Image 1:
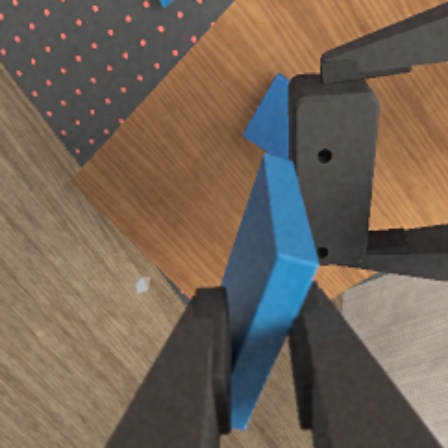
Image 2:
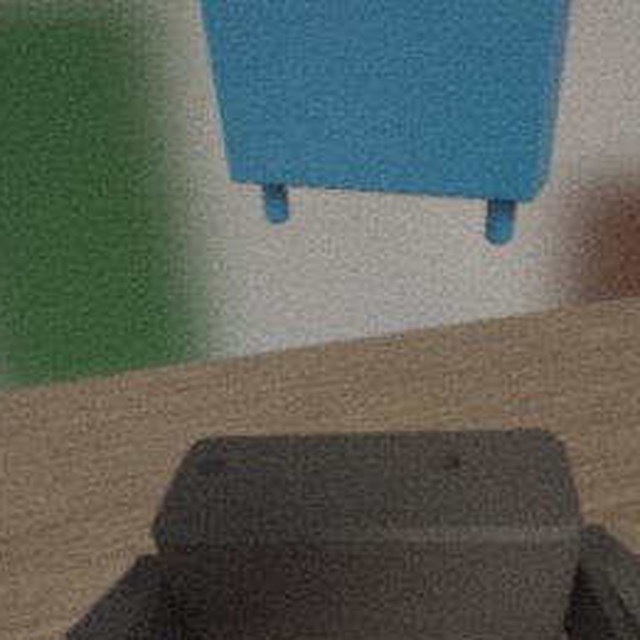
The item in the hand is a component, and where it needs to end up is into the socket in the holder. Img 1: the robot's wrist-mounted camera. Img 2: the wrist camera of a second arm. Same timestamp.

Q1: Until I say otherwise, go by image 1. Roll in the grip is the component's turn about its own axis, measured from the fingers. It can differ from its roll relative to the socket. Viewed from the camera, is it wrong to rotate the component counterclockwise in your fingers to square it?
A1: No
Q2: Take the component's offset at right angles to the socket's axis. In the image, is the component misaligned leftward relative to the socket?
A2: Yes
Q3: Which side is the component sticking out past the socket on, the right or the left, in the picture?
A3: left
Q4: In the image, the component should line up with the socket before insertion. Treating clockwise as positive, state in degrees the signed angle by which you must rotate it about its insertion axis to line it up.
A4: -21°
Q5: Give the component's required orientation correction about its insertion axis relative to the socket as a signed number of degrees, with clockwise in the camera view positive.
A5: -21°
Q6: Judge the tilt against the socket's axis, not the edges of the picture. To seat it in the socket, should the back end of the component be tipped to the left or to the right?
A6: left
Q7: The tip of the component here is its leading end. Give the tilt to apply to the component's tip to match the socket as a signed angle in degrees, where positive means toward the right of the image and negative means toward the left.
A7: +2°
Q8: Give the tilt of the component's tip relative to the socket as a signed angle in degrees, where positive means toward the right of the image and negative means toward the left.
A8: -2°
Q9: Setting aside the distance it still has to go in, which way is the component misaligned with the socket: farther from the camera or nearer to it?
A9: Nearer
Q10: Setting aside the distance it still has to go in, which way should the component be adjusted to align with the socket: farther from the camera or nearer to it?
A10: Farther
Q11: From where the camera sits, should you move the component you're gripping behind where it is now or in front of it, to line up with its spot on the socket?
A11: Behind
